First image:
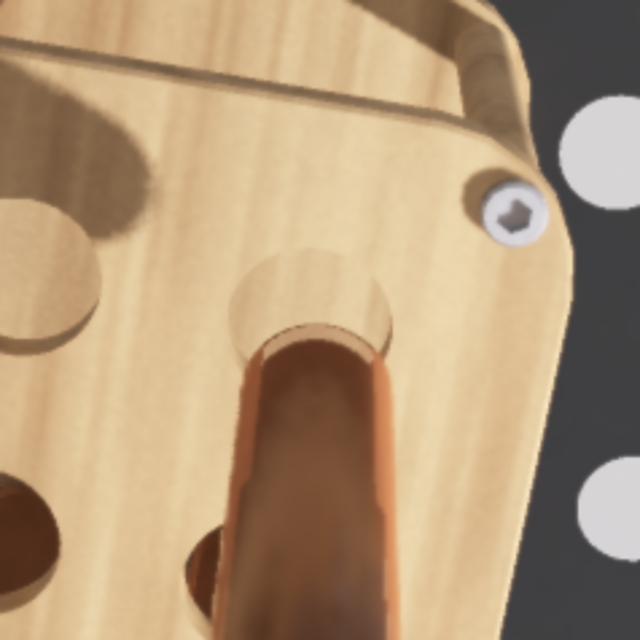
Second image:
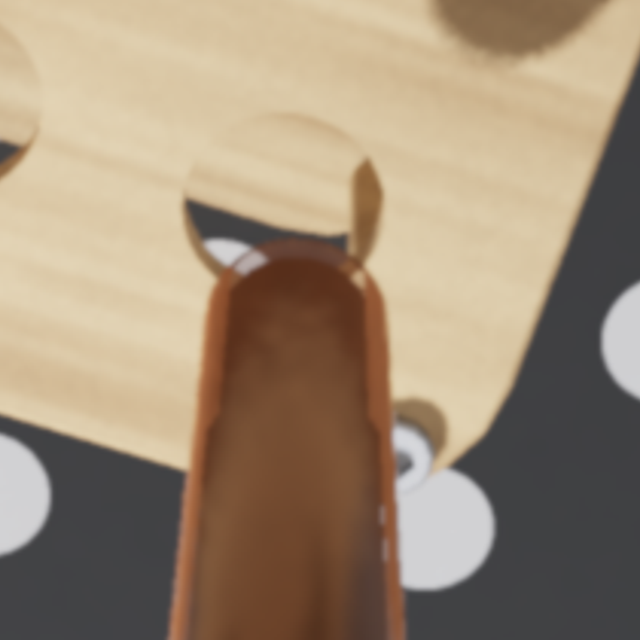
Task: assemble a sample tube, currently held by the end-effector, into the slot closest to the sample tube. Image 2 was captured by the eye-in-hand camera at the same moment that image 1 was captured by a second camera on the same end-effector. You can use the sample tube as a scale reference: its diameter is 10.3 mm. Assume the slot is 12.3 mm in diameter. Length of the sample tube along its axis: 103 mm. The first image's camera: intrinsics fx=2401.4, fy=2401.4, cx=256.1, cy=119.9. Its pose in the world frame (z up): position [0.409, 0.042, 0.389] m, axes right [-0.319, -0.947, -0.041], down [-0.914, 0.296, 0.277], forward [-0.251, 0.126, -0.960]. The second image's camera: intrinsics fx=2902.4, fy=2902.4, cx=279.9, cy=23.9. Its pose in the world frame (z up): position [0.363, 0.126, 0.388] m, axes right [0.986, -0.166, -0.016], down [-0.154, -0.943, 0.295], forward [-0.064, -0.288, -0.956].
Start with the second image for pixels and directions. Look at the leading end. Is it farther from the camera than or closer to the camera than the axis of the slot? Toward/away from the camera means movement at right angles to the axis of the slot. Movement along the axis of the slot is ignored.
farther
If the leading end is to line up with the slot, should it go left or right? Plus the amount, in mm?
1 mm left
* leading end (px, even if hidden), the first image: [316, 389]
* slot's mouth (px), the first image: [309, 327]
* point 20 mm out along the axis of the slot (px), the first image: [302, 437]
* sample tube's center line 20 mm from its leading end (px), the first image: [311, 519]
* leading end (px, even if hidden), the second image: [296, 317]
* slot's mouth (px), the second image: [283, 208]
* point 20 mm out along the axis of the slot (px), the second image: [277, 341]
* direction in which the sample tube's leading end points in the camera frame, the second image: [0.02, -0.29, 0.96]
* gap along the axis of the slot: 14 mm
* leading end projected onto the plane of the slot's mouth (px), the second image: [299, 224]
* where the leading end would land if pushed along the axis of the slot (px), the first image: [320, 313]
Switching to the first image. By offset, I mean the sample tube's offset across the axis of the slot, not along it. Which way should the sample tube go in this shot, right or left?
It should go left.
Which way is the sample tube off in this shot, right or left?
It's off to the right.
